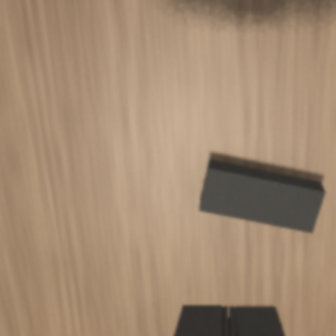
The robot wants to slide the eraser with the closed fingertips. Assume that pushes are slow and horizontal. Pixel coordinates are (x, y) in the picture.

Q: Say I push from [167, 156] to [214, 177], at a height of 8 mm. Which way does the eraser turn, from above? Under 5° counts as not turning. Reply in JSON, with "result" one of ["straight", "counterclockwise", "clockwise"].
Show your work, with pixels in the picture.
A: In the picture, it goes mostly right.
The center of mass is at [260, 196].
The push's line passes through the center of mass.
Pushing right, through the center of mass, slides it with almost no turn.
Answer: {"result": "straight"}
